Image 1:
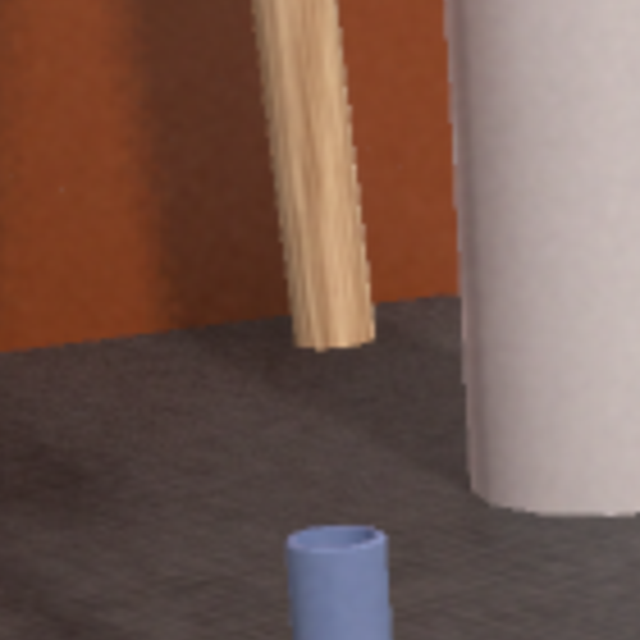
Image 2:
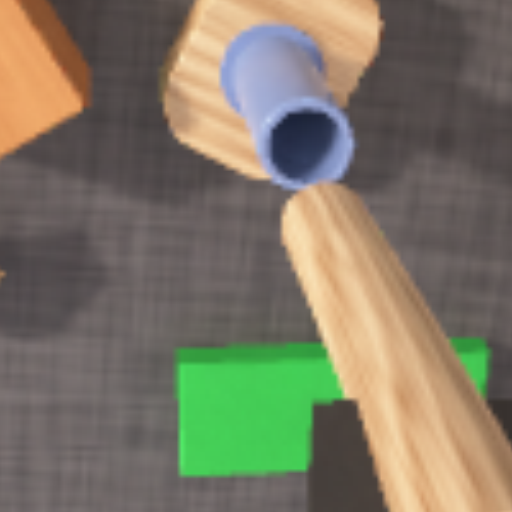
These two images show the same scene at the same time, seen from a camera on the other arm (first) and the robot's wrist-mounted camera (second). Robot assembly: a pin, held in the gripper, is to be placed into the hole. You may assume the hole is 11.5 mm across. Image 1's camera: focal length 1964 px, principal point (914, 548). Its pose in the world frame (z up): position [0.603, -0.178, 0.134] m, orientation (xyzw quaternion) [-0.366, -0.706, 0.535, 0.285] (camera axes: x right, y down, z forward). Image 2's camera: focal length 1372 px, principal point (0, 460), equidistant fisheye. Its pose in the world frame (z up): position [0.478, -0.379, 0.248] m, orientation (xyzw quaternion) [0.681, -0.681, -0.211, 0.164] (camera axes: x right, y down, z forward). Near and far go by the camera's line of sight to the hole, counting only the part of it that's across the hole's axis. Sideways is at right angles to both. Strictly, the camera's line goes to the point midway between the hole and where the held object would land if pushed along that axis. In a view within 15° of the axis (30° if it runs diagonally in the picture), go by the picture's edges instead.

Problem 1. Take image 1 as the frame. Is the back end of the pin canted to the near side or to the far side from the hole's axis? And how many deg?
near side, 3°
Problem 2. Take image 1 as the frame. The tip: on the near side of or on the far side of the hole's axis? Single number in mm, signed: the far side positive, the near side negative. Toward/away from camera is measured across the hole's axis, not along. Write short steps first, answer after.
Image 1: tip at (335, 340), hole at (335, 537)
Image 2: tip at (324, 225), hole at (306, 146)
Let g be the gap along the axis, d the offset away from image 1's camera, and s the offset to the right in image 1
s ≈ 1.9 mm
In image 1 it looks 28.6 mm out along the axis: 0.97 g + 0.25 d = 28.6
In image 2 it looks 10.0 mm out along the axis: 0.33 g + 0.86 d + 0.38 s = 10.0
Solving: g = 29.6 mm, d = -0.6 mm
=> -0.6
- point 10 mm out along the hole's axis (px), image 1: (330, 471)
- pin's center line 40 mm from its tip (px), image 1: (300, 57)
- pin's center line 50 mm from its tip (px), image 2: (404, 384)
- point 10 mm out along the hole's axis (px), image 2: (316, 168)
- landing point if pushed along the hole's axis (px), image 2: (293, 152)
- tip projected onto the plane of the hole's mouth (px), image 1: (348, 537)
